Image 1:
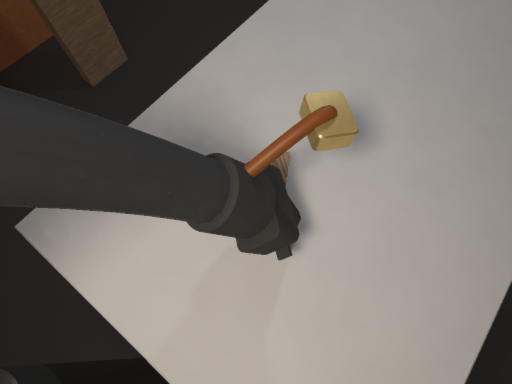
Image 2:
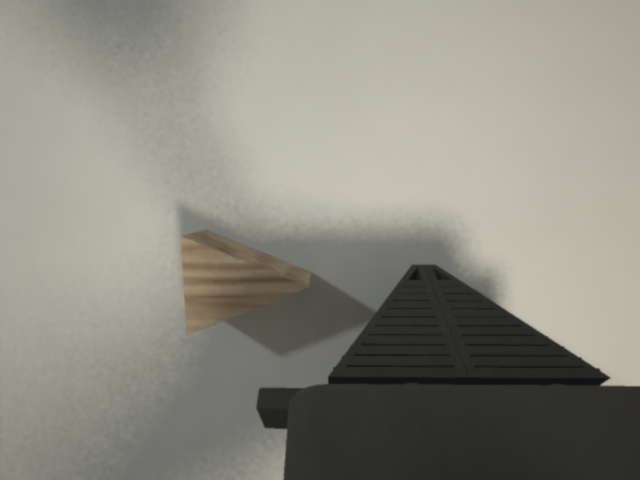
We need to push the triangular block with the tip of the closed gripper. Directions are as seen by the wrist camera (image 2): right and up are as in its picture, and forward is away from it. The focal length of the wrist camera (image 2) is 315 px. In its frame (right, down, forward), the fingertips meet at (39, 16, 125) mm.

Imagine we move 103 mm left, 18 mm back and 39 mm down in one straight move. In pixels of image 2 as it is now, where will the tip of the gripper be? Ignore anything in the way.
(132, 401)

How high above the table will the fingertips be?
37 mm

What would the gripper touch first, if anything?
Nothing

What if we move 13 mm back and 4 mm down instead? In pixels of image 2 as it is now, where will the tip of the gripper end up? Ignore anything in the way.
(430, 296)

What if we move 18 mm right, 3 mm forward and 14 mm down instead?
(460, 314)

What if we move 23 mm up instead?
(418, 221)
